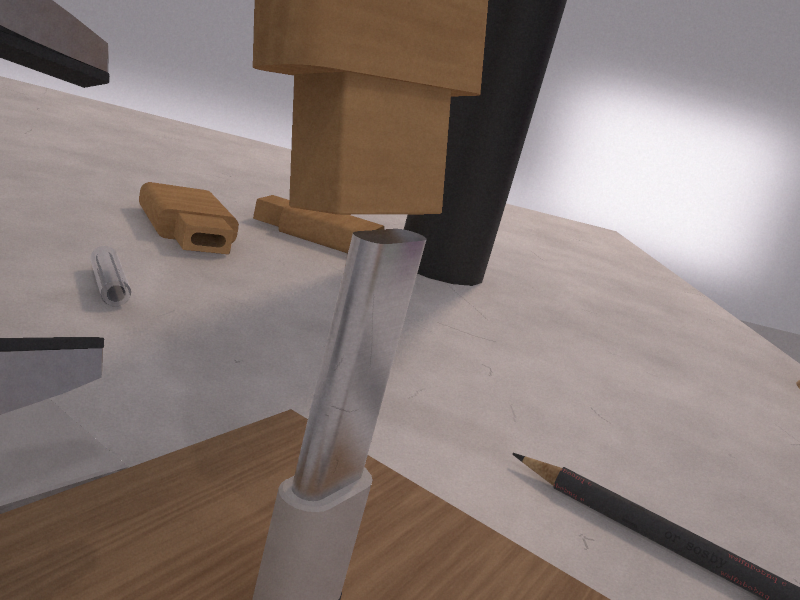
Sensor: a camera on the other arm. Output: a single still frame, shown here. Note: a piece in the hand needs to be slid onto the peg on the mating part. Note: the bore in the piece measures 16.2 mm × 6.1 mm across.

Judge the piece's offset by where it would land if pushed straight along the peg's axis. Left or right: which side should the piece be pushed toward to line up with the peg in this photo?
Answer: right

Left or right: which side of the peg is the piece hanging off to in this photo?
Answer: left

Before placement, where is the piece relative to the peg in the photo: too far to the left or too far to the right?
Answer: It's too far to the left.

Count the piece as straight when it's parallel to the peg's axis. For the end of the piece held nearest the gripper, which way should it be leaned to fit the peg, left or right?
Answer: right

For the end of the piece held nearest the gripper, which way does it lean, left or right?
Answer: left

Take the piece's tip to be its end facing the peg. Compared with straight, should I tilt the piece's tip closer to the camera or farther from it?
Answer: Farther from the camera.

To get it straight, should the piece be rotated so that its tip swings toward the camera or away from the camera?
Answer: Away from the camera

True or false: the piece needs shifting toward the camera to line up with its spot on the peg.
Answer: True
